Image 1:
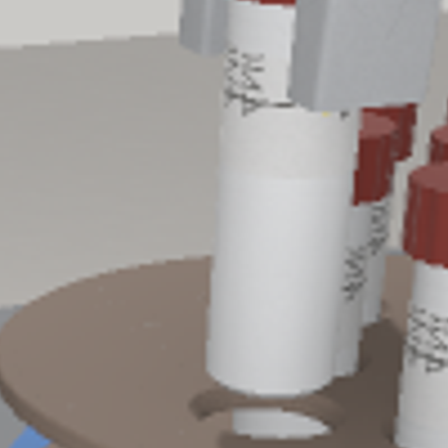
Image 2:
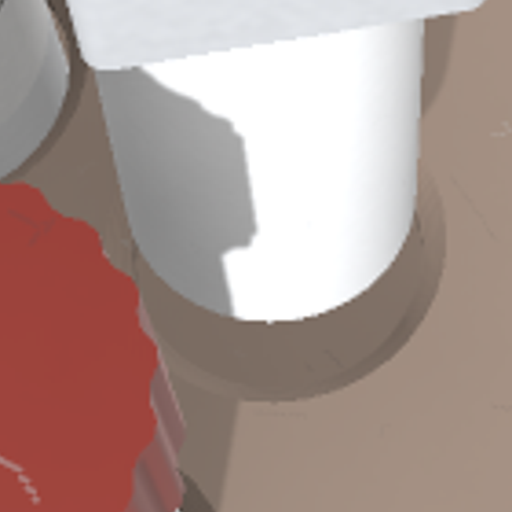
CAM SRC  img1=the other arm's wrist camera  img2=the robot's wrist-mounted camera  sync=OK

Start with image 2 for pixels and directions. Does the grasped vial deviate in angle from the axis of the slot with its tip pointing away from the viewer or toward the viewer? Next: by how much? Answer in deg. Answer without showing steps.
4° toward
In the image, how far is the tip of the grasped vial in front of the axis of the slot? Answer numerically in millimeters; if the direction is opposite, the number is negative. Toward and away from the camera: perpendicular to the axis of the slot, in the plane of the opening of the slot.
-0.3
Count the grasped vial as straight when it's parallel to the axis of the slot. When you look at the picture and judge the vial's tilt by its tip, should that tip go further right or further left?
The tip should go further right.
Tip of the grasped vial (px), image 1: [269, 375]
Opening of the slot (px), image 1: [266, 410]
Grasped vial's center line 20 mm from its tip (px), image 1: [280, 240]
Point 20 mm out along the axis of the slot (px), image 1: [279, 274]
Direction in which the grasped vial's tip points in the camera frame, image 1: [0.00, 0.87, 0.49]
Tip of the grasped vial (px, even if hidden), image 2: [271, 197]
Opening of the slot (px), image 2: [275, 239]
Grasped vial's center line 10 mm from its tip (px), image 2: [263, 107]
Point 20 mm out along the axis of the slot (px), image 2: [245, 84]
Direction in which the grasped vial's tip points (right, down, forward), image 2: [-0.01, 0.30, 0.95]
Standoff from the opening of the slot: 5.4 mm
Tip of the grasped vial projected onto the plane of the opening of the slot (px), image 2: [278, 234]
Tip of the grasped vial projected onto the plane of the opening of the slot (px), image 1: [266, 411]
